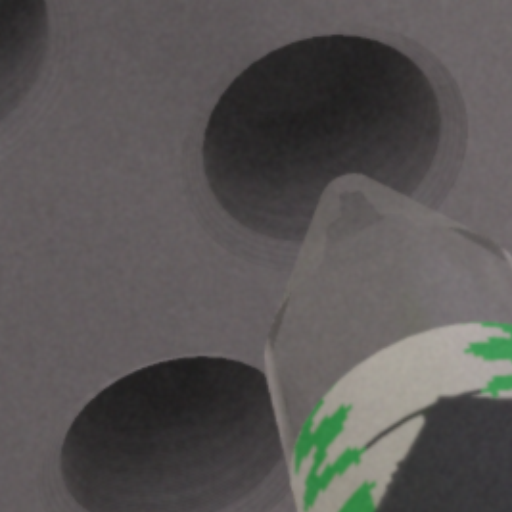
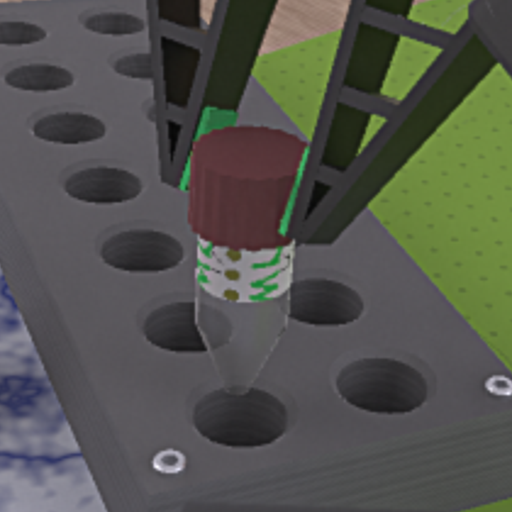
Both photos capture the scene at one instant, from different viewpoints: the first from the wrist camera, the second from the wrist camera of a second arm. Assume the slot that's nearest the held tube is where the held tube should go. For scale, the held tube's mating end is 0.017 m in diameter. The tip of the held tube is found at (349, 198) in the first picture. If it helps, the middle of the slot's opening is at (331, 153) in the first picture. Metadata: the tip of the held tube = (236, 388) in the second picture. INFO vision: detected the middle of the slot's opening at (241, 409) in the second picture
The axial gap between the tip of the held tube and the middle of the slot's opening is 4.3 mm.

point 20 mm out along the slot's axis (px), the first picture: (404, 319)
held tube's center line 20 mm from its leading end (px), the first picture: (422, 388)
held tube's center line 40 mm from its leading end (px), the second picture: (249, 199)
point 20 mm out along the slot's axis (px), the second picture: (248, 320)
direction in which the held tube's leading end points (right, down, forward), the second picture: [-0.09, 0.92, 0.38]
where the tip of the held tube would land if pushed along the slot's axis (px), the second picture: (235, 407)
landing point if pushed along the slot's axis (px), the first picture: (336, 167)
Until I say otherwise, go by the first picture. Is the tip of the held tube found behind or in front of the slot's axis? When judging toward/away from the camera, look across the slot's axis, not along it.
behind
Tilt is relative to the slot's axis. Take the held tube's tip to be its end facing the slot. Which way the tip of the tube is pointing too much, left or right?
It points too much to the right.
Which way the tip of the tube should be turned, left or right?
It should be turned to the left.
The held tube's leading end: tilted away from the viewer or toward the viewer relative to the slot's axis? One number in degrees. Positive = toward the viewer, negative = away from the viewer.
+1
